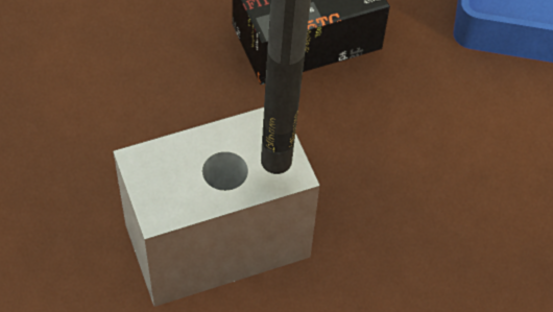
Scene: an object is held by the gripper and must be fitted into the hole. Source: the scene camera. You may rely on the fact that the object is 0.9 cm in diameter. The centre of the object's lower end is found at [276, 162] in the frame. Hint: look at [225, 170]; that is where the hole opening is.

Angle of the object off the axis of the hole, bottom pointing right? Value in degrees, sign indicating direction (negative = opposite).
-1

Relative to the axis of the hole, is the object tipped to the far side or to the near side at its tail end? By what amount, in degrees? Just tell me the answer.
Near side, 3 degrees

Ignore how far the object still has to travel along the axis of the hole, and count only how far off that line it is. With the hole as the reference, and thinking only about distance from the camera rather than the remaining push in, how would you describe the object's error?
Closer to the camera than the target
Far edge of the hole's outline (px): [225, 151]
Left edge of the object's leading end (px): [264, 161]
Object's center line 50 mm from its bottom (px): [285, 59]
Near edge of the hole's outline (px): [224, 190]
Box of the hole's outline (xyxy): [202, 151, 248, 190]
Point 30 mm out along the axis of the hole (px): [224, 110]
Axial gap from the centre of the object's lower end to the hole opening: 7.0 mm
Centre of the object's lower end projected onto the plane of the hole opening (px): [275, 175]
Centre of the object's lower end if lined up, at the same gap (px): [225, 157]
